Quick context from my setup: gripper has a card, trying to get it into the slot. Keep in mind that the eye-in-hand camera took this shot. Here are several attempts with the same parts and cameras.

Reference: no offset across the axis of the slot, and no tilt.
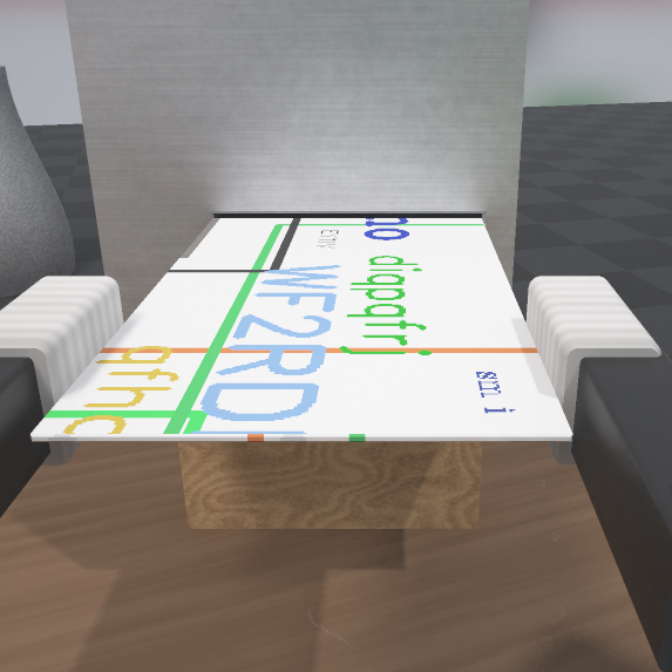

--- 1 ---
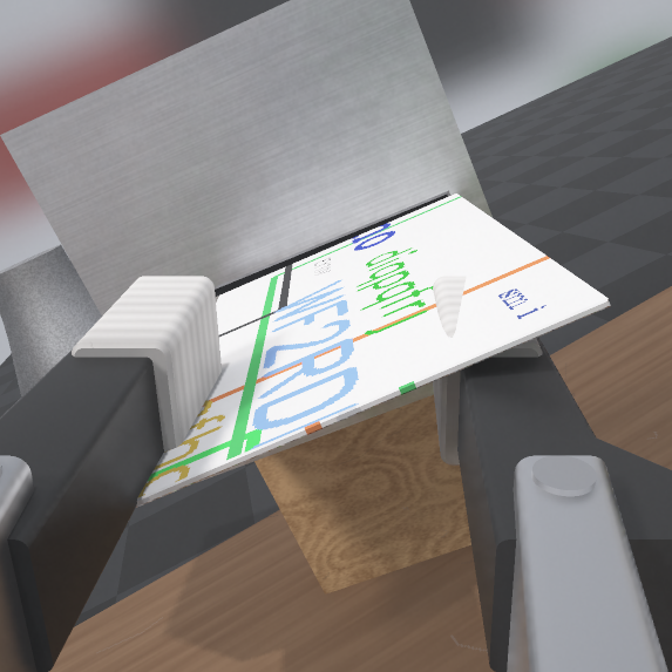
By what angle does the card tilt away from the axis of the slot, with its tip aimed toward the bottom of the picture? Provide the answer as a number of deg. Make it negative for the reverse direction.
2.7
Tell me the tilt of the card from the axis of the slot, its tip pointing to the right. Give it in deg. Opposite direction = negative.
-6.8
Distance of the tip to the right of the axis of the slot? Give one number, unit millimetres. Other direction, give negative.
2.2
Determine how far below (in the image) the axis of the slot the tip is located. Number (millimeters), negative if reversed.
-1.0
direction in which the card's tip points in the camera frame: [-0.09, -0.28, 0.96]

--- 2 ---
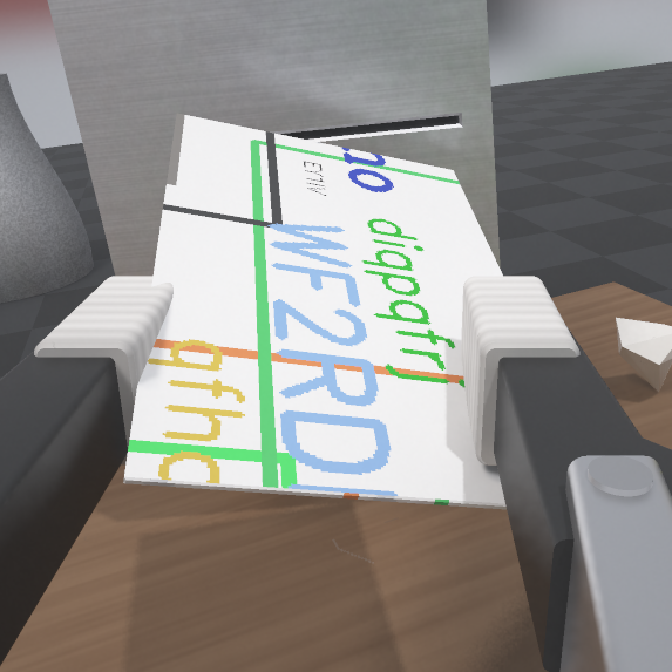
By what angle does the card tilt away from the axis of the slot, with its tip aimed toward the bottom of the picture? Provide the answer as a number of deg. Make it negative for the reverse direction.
-16.0
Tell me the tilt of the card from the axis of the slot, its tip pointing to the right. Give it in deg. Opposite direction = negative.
-9.0
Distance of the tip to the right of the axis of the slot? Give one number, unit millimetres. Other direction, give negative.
0.0
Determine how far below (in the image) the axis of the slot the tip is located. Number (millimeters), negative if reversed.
0.0
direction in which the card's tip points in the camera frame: [-0.16, -0.61, 0.78]

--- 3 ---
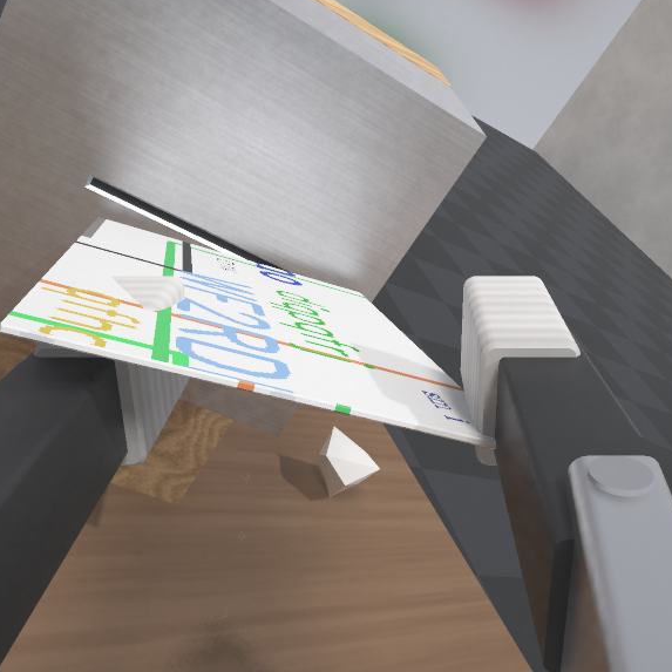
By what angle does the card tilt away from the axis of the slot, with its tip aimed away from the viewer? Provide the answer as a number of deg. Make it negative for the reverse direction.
18.3
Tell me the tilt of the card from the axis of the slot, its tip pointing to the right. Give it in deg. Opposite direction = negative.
-3.9
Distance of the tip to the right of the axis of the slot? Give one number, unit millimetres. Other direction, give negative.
2.9
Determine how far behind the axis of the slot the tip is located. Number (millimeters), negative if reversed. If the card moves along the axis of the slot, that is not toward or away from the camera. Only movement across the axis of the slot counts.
1.2
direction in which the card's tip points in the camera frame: [-0.25, -0.23, 0.94]

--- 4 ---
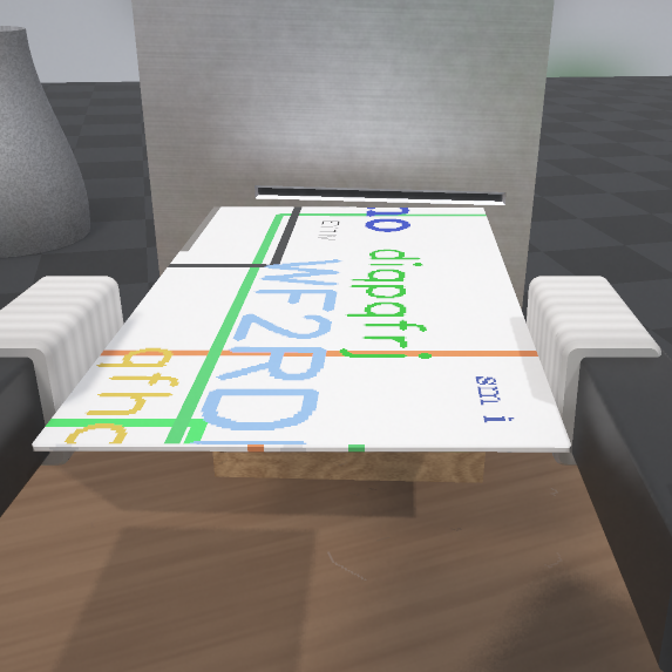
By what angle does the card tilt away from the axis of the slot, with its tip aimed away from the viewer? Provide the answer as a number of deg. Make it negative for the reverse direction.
0.2
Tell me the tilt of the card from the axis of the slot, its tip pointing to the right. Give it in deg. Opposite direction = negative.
0.2
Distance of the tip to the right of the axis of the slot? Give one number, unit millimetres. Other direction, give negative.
-6.4
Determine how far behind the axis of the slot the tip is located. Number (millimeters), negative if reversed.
-1.4
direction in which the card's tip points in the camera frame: [0.00, -0.41, 0.91]

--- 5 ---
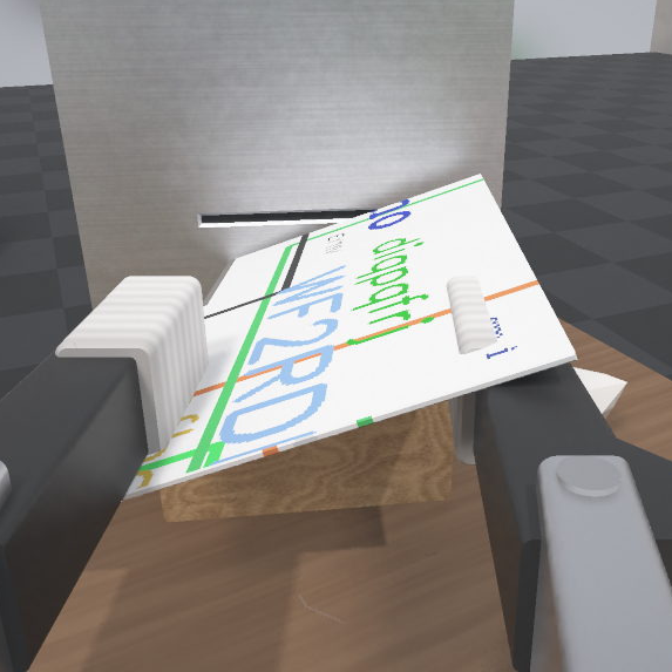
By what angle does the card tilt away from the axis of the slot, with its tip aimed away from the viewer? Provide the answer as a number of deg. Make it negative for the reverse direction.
4.7
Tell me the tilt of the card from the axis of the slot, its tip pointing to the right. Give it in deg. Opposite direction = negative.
6.5
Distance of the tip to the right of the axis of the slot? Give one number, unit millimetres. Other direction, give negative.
2.9
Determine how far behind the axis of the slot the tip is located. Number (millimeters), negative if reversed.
0.7
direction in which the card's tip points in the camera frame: [0.00, -0.37, 0.93]

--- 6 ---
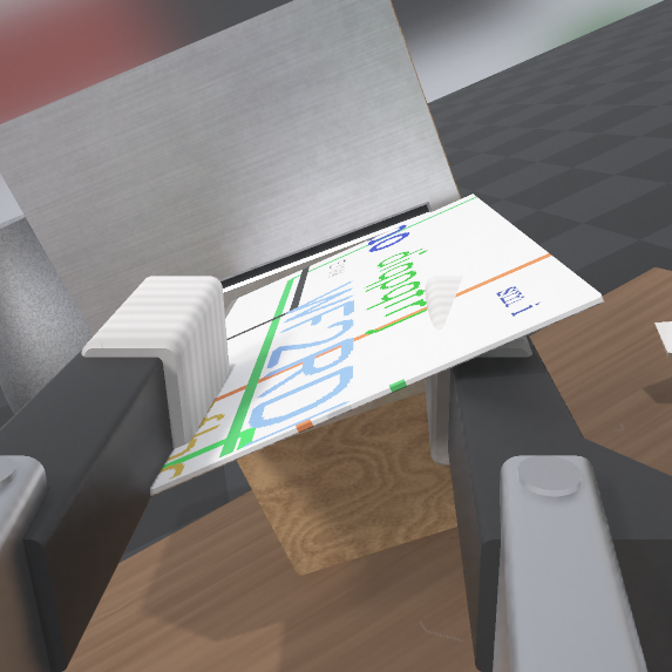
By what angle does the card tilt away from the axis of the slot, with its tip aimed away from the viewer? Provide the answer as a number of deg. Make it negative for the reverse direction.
6.8
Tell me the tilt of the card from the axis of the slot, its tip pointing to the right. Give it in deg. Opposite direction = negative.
-0.7
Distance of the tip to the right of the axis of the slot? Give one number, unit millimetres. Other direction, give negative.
8.9
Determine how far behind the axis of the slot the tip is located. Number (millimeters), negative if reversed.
-5.0
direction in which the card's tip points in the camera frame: [-0.04, -0.27, 0.96]

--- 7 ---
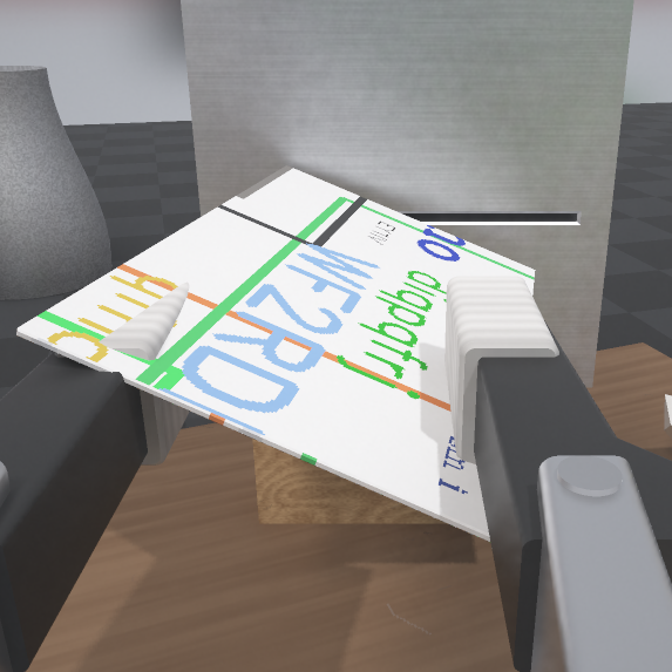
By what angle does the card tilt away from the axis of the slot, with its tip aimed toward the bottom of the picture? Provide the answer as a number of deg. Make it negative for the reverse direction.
-0.5
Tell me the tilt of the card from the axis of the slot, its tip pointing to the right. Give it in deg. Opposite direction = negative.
11.4
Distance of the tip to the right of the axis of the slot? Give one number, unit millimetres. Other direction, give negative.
-7.8
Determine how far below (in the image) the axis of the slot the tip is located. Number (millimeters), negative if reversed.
-1.5
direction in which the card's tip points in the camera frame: [0.20, -0.37, 0.91]
